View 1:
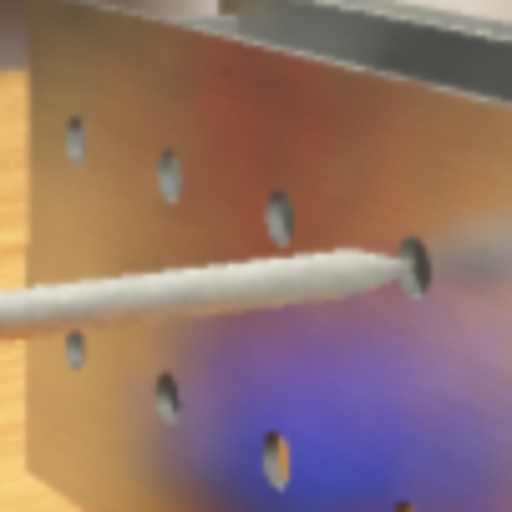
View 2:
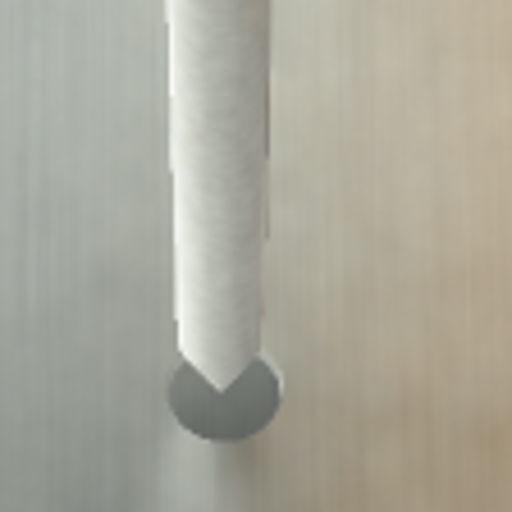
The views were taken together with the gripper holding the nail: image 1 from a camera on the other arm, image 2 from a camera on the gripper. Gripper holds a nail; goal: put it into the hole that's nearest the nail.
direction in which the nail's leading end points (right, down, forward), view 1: [0.84, -0.05, 0.54]
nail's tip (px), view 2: (220,384)
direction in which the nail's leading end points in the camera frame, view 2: [-0.05, 0.30, 0.95]
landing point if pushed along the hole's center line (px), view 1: (414,265)
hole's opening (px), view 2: (224,387)
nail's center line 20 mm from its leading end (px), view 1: (185,294)
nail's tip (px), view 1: (412,265)
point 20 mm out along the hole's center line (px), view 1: (186,294)
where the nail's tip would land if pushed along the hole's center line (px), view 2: (220,386)
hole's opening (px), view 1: (413,267)
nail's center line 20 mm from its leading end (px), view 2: (220,177)
